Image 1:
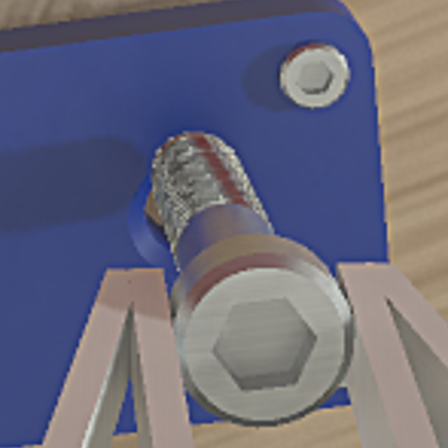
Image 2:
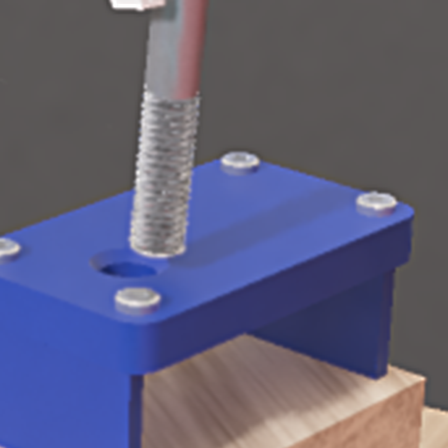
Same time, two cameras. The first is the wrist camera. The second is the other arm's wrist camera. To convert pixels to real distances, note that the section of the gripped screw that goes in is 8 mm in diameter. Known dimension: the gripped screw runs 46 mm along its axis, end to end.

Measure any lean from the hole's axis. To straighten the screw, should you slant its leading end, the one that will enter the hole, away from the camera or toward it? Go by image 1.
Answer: toward
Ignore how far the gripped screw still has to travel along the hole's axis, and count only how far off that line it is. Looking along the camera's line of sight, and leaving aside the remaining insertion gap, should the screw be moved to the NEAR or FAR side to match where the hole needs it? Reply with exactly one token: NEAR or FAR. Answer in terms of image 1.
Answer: FAR
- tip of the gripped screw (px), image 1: (194, 173)
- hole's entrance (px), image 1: (193, 217)
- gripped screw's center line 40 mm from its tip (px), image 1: (252, 315)
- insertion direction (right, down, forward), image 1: [-0.02, -0.32, 0.95]
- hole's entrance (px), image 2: (128, 262)
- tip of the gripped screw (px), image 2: (156, 247)
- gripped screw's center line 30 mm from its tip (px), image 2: (176, 49)
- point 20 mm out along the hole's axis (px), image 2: (132, 131)
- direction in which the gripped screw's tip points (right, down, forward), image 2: [-0.07, 0.88, 0.47]
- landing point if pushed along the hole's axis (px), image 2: (156, 272)
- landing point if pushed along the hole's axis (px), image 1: (190, 159)
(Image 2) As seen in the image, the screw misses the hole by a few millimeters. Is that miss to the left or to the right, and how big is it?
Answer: To the right, 4.0 mm
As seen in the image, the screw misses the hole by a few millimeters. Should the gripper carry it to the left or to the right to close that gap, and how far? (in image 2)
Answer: To the left, 4.0 mm
